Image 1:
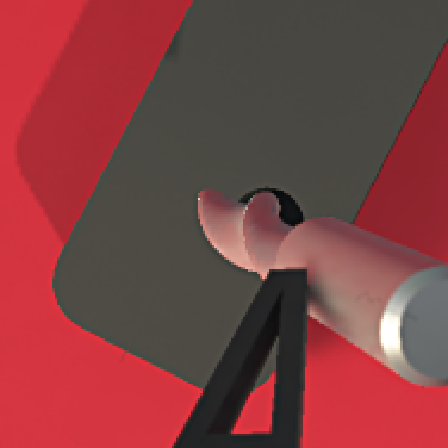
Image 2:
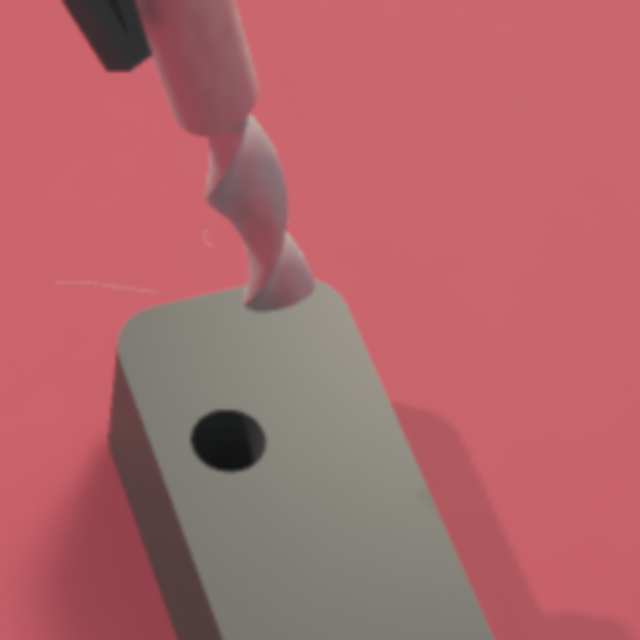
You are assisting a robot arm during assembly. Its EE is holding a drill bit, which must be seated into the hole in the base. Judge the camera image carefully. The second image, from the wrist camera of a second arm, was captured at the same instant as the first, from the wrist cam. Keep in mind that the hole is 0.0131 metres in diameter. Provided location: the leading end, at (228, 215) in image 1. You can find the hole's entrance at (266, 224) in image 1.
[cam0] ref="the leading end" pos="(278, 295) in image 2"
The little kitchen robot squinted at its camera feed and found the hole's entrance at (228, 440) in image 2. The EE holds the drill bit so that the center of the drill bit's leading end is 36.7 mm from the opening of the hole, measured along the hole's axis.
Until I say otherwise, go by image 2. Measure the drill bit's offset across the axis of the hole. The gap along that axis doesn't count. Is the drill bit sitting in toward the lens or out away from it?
out
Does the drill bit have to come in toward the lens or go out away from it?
in
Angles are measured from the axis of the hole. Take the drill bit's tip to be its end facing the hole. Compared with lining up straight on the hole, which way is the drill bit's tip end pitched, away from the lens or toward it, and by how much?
Away from the lens, 13°
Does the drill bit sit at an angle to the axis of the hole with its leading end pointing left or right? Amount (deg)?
right, 17 deg
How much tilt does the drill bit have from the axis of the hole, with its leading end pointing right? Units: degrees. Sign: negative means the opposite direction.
17
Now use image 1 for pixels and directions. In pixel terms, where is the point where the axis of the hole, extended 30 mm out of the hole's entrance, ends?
(250, 225)
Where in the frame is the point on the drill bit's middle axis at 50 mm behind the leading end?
(328, 268)
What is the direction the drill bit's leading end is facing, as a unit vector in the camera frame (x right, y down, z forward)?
[-0.37, -0.12, 0.92]
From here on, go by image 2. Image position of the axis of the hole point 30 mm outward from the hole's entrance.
(253, 327)
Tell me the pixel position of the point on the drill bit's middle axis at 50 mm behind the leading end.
(210, 85)
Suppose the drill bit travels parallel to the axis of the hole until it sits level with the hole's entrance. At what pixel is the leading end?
(245, 437)
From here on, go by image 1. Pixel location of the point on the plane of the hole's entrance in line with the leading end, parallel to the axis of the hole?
(252, 215)
